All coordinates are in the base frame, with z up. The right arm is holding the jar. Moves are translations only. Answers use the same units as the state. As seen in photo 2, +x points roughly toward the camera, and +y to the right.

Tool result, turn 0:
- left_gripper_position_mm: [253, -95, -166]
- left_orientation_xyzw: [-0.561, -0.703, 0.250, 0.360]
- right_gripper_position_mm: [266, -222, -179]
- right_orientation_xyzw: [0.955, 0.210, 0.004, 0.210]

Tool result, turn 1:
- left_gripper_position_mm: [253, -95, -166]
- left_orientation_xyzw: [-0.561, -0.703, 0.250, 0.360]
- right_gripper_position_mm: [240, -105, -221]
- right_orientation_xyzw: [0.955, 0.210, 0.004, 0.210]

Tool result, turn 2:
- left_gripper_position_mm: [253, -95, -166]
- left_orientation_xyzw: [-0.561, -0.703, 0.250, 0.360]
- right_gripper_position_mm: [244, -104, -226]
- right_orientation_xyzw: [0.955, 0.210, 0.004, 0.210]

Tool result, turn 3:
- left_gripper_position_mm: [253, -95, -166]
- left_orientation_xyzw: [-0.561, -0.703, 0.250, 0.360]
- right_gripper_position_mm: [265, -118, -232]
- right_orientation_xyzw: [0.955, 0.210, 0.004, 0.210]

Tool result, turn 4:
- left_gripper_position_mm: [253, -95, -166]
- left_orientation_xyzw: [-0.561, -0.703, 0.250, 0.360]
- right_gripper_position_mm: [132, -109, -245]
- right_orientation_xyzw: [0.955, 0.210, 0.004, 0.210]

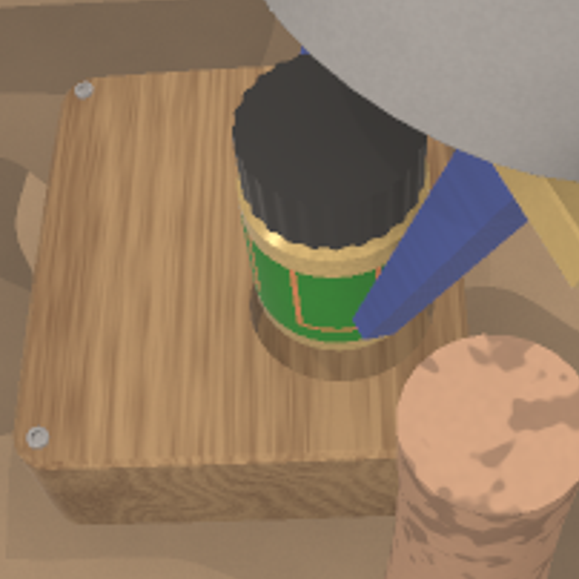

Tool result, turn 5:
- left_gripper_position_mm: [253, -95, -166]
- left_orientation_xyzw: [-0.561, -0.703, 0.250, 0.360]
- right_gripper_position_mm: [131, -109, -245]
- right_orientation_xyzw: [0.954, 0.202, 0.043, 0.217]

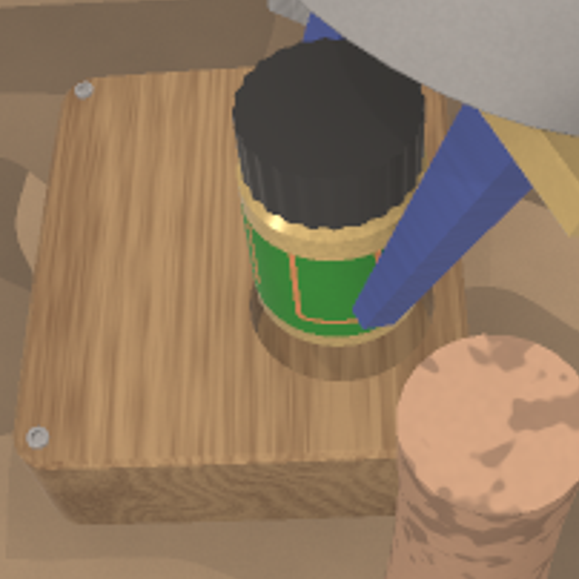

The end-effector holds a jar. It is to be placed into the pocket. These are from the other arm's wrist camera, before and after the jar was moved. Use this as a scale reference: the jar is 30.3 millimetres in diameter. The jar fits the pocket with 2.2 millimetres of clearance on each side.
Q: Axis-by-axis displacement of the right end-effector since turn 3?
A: [-134, 9, -13]

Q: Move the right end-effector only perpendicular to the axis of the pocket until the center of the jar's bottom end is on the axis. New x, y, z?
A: [131, -109, -245]

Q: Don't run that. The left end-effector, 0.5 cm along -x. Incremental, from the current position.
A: [-5, 0, 0]
